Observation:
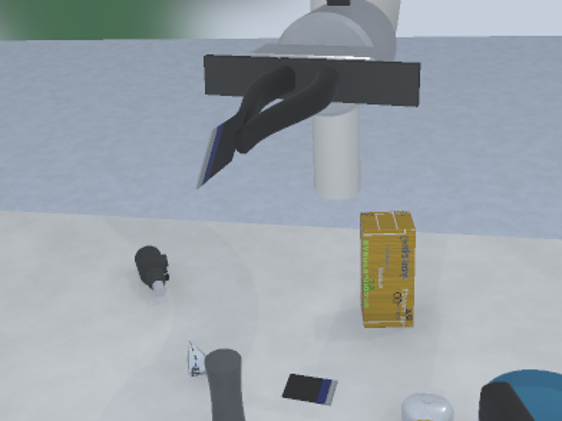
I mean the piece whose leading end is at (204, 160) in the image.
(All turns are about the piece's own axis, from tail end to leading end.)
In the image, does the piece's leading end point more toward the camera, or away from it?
toward
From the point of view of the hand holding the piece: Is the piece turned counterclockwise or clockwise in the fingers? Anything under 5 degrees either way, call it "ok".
counterclockwise
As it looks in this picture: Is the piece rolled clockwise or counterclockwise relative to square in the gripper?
clockwise
